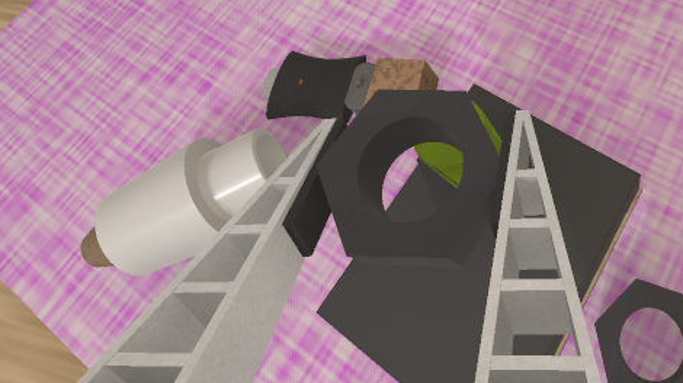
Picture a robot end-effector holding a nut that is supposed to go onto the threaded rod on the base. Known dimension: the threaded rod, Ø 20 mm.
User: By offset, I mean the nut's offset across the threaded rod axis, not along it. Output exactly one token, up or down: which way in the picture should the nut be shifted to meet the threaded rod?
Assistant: up
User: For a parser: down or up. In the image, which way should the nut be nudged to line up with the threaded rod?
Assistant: up
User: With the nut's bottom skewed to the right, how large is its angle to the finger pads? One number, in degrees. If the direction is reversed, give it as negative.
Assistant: -6
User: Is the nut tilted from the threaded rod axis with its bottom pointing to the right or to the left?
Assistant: Left
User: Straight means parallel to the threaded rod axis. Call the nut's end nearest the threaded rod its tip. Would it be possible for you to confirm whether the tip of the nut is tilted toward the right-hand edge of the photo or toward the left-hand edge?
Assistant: It is tilted toward the left-hand edge.
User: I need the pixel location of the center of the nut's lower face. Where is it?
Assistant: [428, 187]
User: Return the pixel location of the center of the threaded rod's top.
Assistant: [447, 128]
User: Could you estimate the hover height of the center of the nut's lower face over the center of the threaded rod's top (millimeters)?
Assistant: 12.3 mm
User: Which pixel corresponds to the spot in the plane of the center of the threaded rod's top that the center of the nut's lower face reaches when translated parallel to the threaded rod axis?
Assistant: [444, 198]
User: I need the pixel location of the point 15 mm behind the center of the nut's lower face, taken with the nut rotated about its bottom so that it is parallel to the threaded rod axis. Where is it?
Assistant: [404, 170]
